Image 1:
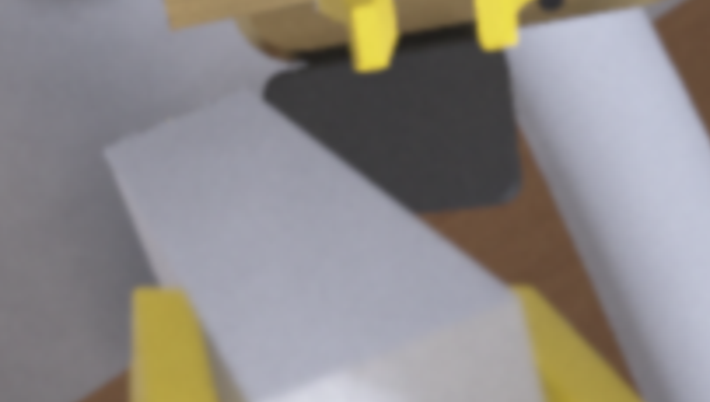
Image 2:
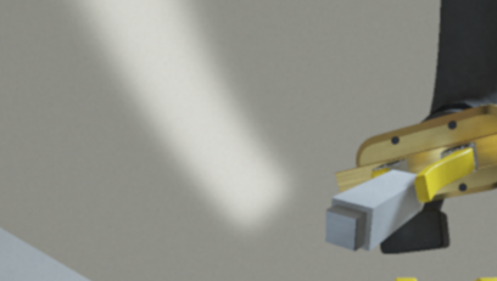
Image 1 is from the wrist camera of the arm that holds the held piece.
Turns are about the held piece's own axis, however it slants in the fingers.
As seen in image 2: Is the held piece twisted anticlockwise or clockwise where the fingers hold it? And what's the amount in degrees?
Clockwise, 21°

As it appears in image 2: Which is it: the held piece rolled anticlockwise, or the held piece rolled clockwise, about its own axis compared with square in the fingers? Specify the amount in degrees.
Clockwise, 21°

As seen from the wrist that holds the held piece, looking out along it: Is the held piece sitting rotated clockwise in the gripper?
No

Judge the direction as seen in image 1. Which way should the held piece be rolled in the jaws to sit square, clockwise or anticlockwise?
Clockwise
